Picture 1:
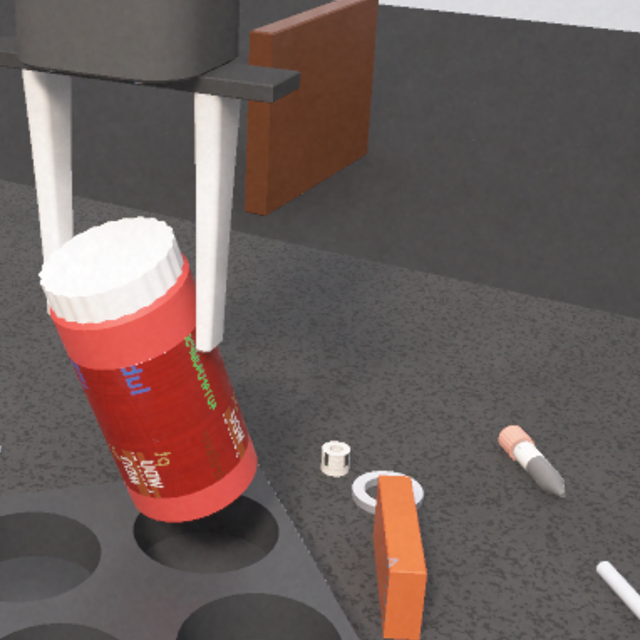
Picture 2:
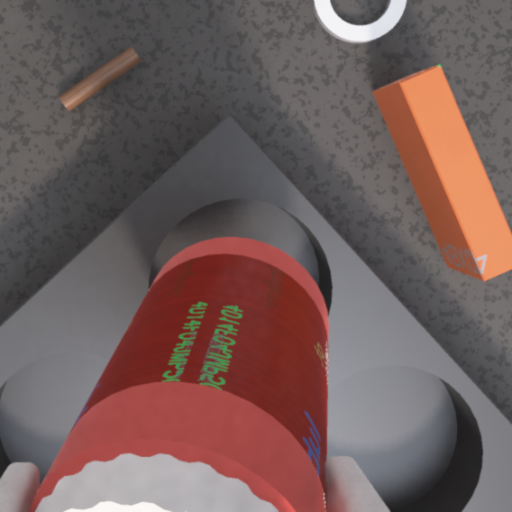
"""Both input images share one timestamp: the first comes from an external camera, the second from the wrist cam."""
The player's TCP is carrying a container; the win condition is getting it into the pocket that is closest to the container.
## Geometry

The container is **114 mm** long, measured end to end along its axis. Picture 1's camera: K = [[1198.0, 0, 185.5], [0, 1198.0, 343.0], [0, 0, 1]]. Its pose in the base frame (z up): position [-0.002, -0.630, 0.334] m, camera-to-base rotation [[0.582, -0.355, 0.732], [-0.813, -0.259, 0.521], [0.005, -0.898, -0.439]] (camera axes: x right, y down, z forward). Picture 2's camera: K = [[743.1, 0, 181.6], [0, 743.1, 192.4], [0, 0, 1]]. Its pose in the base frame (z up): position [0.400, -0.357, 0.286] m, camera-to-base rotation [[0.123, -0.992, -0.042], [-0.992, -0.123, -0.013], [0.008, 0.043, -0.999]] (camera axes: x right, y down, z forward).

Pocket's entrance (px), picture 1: (206, 529)
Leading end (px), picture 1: (194, 477)
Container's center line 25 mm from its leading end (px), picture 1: (177, 433)
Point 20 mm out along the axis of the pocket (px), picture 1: (206, 490)
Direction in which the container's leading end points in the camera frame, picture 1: [0.29, 0.79, 0.54]
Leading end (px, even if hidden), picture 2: (236, 319)
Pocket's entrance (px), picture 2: (240, 290)
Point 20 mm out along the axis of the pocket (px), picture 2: (245, 301)
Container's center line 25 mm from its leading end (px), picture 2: (225, 360)
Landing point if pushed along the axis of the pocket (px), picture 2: (229, 302)
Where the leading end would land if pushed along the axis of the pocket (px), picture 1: (194, 531)

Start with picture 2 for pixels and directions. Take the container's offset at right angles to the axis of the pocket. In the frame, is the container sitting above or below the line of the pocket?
Below

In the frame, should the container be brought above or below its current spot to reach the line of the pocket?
Above

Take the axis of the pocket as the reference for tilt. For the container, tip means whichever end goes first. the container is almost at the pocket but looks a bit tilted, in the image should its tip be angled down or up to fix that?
its tip should be angled down.

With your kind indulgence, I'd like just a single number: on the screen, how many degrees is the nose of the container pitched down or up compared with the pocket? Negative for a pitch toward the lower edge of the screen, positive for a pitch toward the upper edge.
+15°

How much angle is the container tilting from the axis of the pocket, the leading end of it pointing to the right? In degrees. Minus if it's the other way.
+12

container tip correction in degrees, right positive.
-12

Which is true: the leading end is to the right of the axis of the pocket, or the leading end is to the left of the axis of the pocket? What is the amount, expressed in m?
0.0036 m left

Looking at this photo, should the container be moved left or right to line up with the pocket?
It should be moved right.

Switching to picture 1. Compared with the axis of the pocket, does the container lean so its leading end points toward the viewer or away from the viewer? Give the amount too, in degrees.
8° away

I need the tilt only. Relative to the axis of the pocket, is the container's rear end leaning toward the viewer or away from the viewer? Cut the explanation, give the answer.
Toward
